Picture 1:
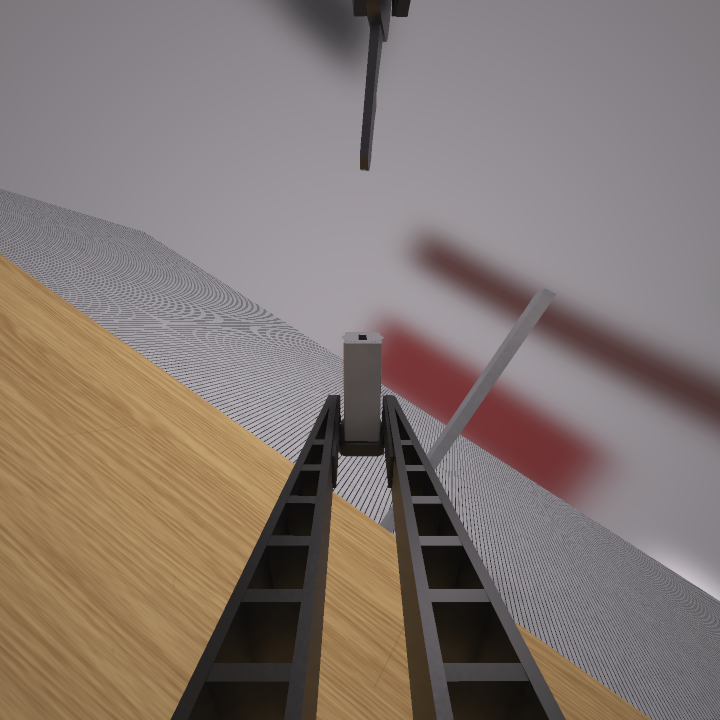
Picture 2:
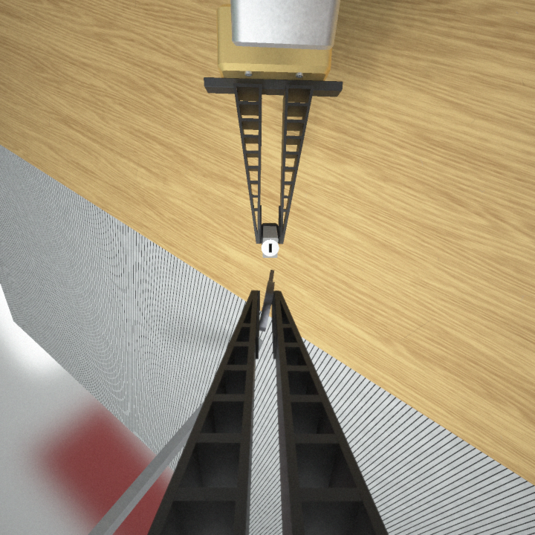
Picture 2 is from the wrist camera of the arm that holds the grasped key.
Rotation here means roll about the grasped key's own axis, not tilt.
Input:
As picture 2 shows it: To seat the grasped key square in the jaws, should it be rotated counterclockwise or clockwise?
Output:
counterclockwise
